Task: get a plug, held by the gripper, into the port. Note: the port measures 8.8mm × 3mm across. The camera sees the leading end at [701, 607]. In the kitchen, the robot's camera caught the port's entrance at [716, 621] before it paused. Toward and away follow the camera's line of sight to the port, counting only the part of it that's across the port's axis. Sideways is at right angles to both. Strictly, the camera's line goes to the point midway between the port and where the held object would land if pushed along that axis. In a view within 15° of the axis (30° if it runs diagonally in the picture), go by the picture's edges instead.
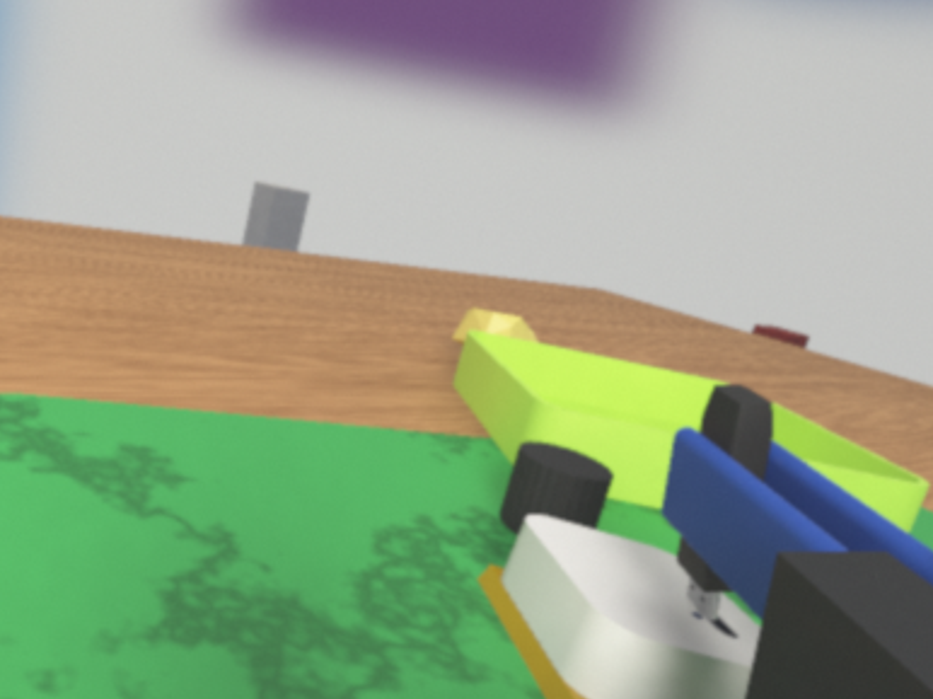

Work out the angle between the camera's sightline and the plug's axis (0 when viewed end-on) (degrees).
58

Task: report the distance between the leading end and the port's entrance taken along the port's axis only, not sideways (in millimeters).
1.9

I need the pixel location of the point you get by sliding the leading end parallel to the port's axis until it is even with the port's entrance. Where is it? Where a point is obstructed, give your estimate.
[697, 615]

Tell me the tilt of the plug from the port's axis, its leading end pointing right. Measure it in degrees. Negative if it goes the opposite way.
10

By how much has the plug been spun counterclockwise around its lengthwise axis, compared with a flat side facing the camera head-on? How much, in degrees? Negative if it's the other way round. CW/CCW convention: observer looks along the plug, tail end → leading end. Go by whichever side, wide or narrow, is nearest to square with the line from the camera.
34

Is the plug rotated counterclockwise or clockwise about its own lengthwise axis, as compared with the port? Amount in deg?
1° clockwise

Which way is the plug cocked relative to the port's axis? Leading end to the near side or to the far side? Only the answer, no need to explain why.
Far side

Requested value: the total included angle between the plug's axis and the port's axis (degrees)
18
